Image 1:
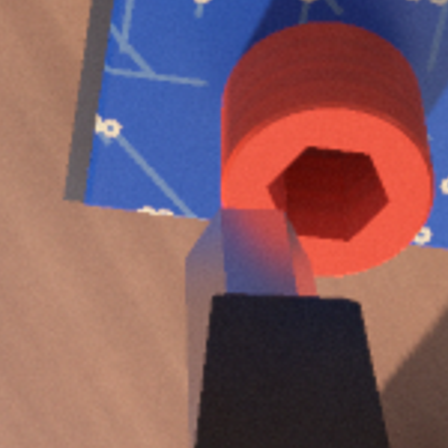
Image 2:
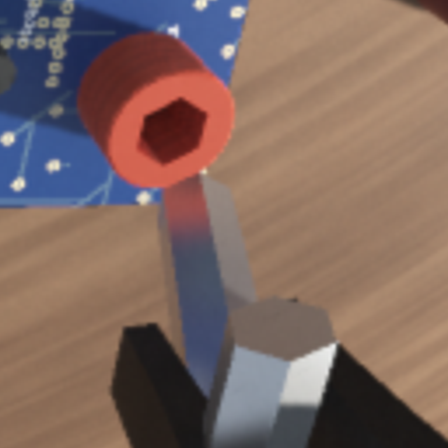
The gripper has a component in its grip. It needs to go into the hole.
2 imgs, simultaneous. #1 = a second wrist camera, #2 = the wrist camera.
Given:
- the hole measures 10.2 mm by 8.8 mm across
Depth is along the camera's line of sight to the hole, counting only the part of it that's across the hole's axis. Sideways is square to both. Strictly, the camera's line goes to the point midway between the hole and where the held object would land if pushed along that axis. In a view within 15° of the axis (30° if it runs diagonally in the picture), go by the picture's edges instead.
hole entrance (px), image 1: (328, 194)
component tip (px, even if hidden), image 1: (248, 257)
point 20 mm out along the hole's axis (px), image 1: (340, 360)
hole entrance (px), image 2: (172, 132)
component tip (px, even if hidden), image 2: (193, 202)
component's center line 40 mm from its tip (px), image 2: (228, 404)
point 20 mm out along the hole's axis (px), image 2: (234, 211)
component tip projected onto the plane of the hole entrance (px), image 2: (172, 174)
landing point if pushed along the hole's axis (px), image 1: (247, 200)
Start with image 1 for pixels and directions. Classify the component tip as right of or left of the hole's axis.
left
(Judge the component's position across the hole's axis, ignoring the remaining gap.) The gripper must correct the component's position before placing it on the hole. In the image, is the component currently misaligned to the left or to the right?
To the left
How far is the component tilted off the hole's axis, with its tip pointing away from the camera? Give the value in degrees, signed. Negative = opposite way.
+16.0
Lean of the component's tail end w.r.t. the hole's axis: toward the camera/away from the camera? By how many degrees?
toward, 16.0 deg
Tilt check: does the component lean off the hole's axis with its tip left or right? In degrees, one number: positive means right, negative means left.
-2.8
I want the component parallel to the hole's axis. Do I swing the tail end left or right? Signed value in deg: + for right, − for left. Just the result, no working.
-2.8
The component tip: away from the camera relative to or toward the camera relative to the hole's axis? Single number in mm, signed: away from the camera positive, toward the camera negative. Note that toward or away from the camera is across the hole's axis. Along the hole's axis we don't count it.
+0.2
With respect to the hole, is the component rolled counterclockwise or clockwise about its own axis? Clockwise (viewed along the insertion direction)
counterclockwise
